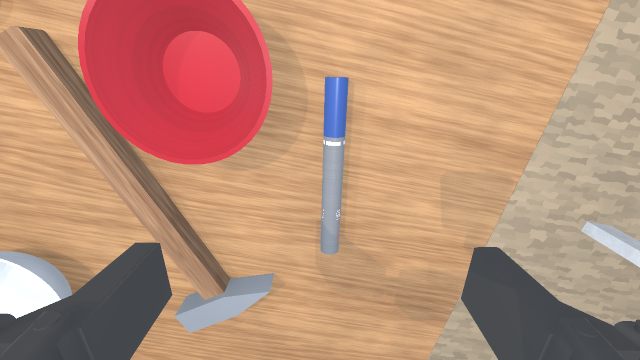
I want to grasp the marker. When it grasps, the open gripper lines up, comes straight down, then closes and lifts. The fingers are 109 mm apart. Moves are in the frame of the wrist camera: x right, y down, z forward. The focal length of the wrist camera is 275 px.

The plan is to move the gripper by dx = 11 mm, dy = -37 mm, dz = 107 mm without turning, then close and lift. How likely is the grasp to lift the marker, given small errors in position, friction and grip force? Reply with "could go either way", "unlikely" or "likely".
could go either way

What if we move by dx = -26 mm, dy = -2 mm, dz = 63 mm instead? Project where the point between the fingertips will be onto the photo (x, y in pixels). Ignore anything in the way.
[275, 232]

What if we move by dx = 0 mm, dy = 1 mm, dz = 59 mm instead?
[318, 238]

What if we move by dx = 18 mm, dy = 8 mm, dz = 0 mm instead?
[367, 294]

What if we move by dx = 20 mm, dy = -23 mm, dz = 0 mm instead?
[372, 209]
